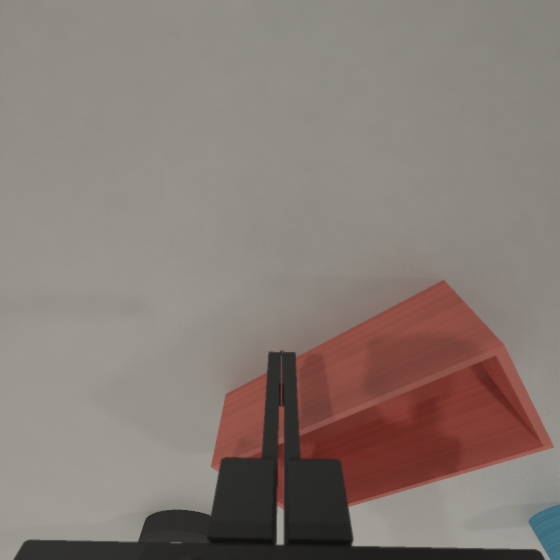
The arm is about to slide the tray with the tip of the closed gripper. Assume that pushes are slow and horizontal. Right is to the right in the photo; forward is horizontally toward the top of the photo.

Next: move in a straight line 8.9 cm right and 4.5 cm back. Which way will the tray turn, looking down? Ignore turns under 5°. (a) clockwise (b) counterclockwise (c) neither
a

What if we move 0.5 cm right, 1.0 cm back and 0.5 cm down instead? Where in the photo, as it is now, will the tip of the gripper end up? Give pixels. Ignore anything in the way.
(293, 369)

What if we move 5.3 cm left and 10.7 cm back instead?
(197, 481)

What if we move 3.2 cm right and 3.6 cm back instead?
(346, 414)

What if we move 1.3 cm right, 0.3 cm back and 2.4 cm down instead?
(307, 330)

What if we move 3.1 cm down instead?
(282, 315)

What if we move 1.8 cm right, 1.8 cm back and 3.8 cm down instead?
(314, 333)

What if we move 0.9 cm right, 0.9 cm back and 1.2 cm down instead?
(300, 356)
